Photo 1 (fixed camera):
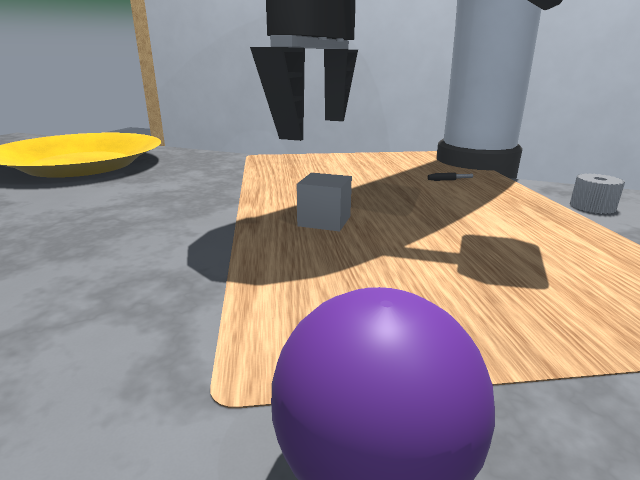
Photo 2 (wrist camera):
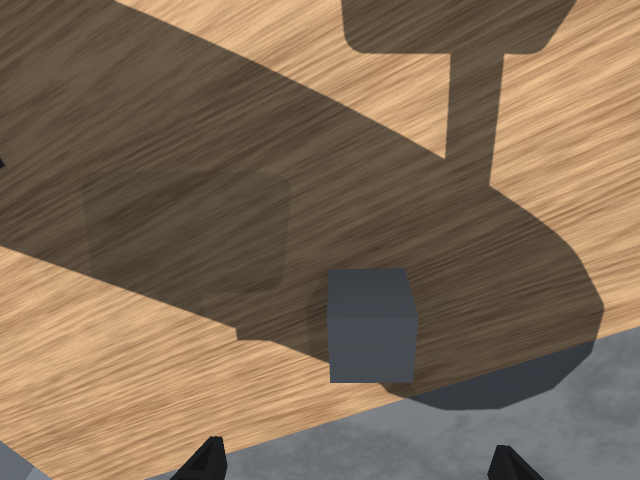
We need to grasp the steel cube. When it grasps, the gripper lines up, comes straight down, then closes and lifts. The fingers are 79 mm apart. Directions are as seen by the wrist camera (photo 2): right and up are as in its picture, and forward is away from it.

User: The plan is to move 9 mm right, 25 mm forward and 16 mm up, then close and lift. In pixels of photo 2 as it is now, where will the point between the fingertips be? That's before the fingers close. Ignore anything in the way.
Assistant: (375, 374)

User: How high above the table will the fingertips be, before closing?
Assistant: 34 mm

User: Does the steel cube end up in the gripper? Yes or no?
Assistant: No
